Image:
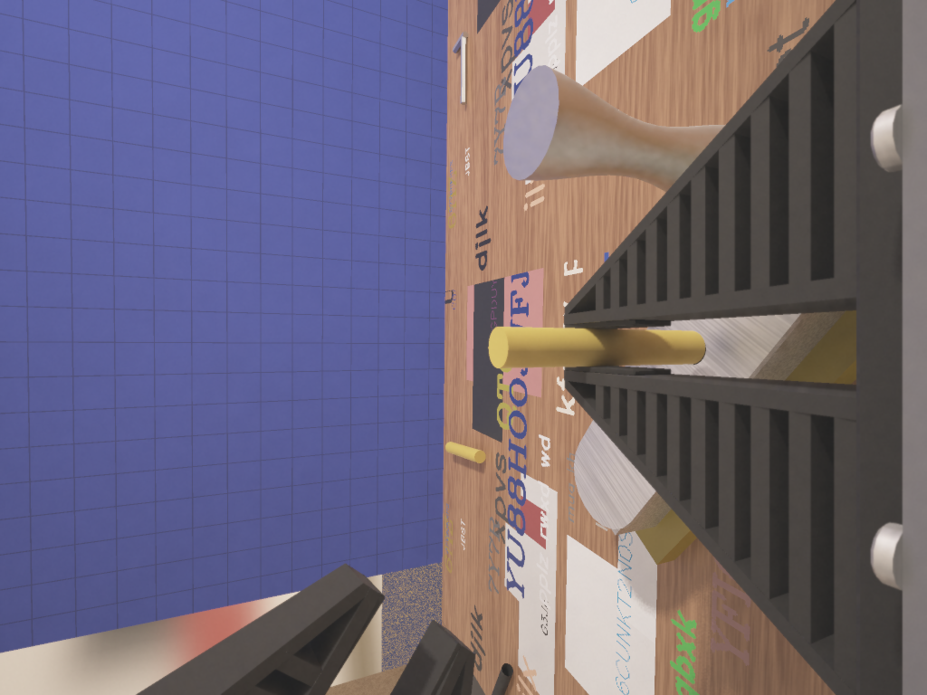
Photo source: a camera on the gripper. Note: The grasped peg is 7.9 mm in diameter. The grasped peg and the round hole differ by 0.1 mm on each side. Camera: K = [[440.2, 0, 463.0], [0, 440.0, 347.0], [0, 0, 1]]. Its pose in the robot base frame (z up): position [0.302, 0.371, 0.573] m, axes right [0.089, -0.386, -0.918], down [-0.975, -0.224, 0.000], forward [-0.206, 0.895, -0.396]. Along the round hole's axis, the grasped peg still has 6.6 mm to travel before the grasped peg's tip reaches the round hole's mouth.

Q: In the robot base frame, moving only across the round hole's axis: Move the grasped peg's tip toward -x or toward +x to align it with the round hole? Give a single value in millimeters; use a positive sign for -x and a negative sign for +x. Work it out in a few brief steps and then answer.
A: Move toward the bottom of the picture ≈ 0.4 mm, along [-0.97, -0.23, 0.00]
Move further from the camera ≈ 5.1 mm, along [-0.23, 0.97, 0.00]
x: 0.4 × -0.97 + 5.1 × -0.23 = -1.6 mm
Final answer: 1.6

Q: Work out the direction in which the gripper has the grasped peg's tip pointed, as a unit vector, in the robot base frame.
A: [0.00, 0.00, -1.00]

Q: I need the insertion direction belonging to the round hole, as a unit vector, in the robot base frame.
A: [0.00, 0.00, -1.00]

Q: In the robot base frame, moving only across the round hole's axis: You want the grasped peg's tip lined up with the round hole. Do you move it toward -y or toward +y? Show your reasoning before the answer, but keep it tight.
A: Move toward the bottom of the picture ≈ 0.4 mm, along [-0.97, -0.23, 0.00]
Move further from the camera ≈ 5.1 mm, along [-0.23, 0.97, 0.00]
y: 0.4 × -0.23 + 5.1 × 0.97 = 4.9 mm
Final answer: +y

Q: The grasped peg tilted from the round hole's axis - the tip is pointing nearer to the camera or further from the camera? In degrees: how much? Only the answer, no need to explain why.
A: 0°

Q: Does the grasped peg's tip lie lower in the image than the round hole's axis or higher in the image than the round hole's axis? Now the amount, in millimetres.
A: Higher, 0.4 mm

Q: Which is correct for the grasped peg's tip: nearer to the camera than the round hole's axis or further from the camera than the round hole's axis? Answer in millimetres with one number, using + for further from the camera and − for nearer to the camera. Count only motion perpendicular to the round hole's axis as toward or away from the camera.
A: -5.1

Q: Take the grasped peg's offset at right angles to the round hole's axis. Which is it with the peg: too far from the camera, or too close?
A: Too close to the camera, 5.1 mm.

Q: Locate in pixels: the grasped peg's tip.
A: (690, 347)

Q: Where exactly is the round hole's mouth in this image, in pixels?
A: (691, 348)

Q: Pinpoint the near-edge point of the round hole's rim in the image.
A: (705, 348)

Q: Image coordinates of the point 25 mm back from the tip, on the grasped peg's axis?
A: (605, 347)

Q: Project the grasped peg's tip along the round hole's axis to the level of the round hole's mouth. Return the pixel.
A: (709, 347)

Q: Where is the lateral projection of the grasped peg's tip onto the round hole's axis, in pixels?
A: (672, 348)
